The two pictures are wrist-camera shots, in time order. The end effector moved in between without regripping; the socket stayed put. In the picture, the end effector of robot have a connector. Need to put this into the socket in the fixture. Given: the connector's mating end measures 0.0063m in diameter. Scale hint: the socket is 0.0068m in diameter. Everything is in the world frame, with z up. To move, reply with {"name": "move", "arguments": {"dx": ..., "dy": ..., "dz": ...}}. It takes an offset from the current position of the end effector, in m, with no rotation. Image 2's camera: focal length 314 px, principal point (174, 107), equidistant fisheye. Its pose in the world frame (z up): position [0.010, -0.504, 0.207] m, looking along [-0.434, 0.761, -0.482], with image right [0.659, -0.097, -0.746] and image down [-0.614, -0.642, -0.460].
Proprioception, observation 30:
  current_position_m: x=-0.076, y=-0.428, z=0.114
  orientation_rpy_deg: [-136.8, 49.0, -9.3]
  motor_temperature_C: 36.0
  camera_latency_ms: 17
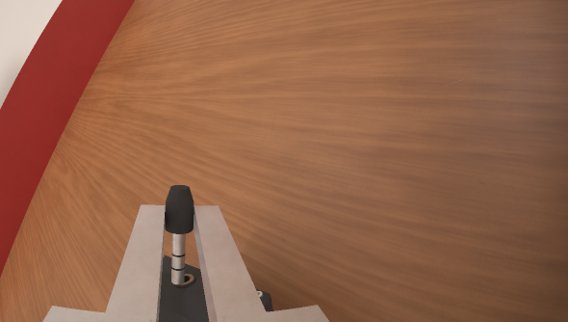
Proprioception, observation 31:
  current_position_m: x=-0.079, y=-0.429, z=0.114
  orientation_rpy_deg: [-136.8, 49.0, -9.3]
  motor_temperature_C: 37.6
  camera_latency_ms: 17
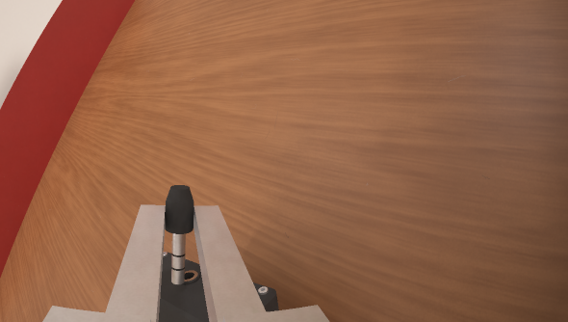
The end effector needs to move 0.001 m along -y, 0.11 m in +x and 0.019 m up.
{"name": "move", "arguments": {"dx": 0.110, "dy": -0.001, "dz": 0.019}}

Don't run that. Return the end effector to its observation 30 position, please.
{"name": "move", "arguments": {"dx": 0.003, "dy": 0.001, "dz": 0.000}}

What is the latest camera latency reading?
17 ms
